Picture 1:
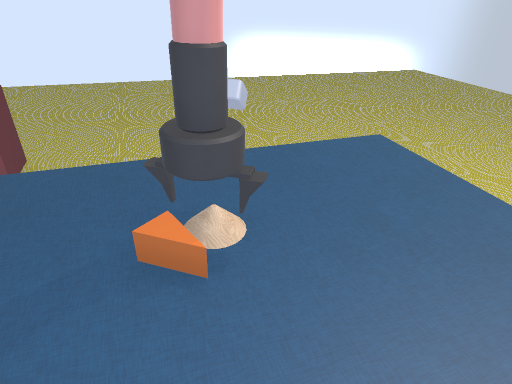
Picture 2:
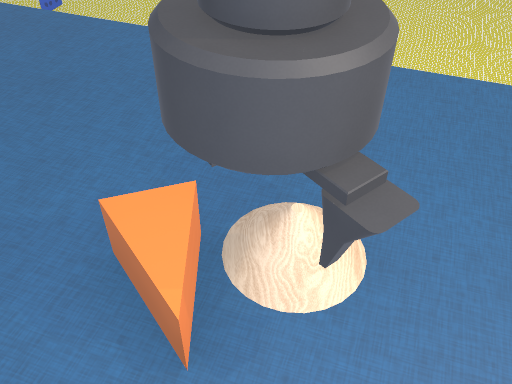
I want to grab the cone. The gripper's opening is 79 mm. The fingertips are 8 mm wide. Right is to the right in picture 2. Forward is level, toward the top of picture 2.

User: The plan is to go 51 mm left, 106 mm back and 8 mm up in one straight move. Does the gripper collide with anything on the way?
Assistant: No.
